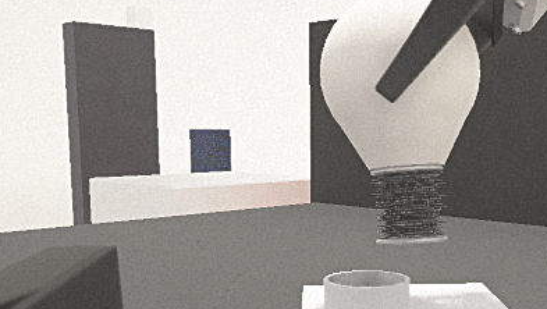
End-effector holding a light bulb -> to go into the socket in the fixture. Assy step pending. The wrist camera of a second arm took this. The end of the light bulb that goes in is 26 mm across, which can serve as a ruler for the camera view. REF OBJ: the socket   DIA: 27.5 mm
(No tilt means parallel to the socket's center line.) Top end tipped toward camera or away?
away

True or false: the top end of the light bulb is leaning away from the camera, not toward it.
True

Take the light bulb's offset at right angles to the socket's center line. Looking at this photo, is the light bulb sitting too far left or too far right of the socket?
It's sitting too far right.

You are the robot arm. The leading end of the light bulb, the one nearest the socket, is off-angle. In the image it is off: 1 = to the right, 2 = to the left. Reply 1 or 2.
1

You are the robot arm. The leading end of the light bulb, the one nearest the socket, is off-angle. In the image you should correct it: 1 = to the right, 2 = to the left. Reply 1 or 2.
2
